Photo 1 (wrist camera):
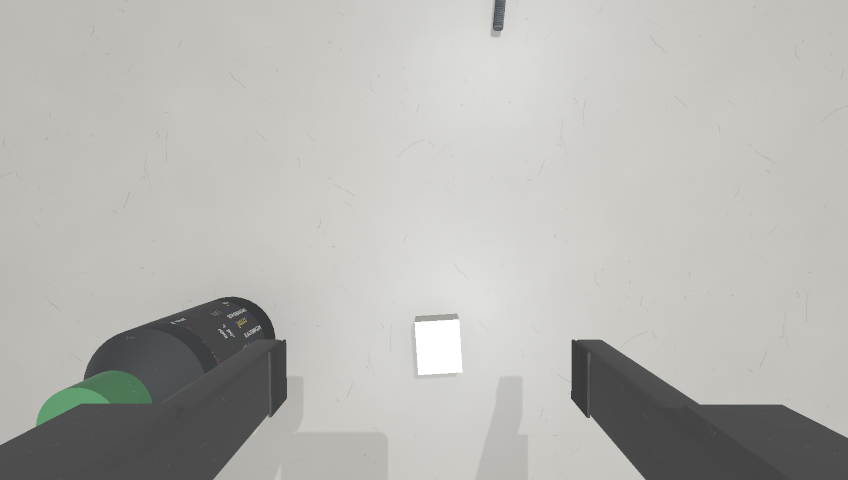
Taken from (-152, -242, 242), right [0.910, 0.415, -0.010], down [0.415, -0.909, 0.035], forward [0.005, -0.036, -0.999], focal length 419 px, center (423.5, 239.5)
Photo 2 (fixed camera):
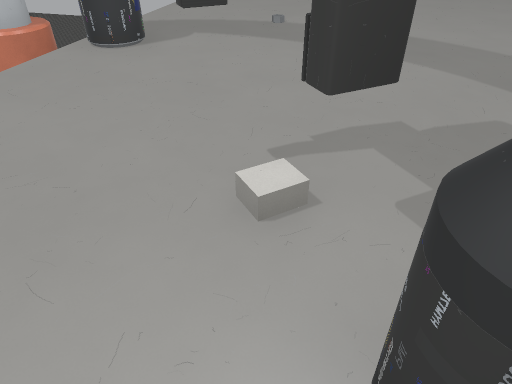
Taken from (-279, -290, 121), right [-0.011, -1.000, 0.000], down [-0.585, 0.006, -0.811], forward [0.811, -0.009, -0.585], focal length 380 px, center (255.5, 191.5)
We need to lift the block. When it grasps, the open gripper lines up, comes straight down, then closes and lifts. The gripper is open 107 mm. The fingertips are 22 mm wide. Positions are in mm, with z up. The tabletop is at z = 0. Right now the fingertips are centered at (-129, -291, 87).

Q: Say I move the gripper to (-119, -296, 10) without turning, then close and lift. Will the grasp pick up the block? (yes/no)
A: yes

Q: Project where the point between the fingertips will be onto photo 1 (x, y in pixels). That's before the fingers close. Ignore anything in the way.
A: (440, 338)

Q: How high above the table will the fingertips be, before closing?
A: 10 mm

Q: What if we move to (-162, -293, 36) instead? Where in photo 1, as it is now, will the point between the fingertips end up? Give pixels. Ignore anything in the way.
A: (366, 312)
